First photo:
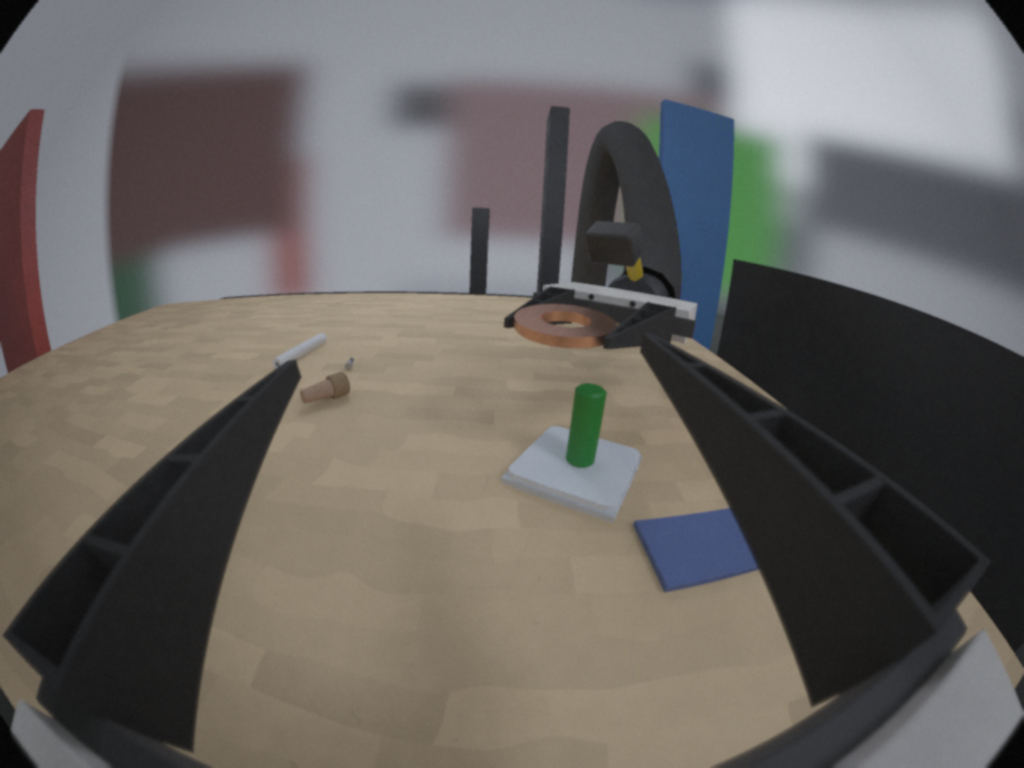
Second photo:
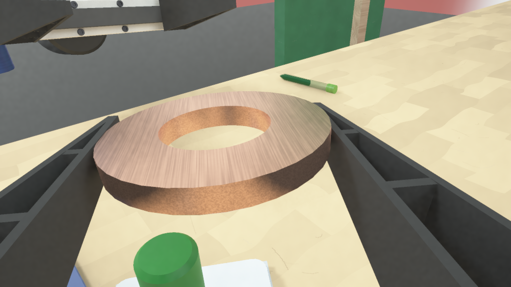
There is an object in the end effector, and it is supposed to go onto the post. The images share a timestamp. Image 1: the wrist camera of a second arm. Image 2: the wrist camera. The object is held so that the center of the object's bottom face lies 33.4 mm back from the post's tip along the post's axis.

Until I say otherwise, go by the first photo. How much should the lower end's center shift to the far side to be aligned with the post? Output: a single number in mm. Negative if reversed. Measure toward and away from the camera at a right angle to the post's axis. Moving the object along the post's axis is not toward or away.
-3
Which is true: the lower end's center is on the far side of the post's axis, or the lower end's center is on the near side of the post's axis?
Far side
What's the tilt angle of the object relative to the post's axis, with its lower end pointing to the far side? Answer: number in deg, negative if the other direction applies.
6
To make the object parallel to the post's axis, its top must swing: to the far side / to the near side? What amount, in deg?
Far side, 6 deg
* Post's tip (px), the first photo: (591, 388)
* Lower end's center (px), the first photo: (564, 329)
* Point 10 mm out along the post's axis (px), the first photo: (593, 372)
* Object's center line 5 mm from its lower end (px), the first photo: (565, 320)
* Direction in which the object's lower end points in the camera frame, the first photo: [-0.03, 0.88, 0.47]
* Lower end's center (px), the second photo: (218, 146)
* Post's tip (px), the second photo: (165, 252)
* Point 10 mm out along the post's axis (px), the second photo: (159, 228)
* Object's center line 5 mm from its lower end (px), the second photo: (215, 129)
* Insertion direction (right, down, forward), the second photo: [0.03, 0.86, 0.51]
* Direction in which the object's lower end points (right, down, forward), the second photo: [0.08, 0.90, 0.43]
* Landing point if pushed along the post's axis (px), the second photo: (228, 235)
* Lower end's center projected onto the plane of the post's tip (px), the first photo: (559, 382)
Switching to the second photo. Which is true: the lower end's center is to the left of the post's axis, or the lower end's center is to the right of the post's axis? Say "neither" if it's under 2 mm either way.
Right
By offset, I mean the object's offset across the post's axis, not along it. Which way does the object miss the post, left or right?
right
